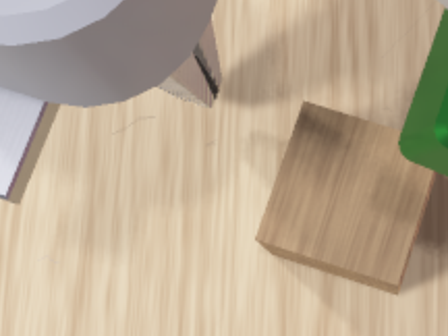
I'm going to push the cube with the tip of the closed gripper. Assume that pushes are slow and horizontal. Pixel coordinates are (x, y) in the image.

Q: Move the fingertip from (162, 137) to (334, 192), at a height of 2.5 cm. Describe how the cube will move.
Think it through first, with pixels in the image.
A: In the image, it goes mostly right.
The center of mass is at (352, 202). Projected to the push's height, it's at (351, 198).
The push's line passes through the center of mass.
Pushing right, through the center of mass, slides it with almost no turn.
Answer: It slides along with almost no turn.
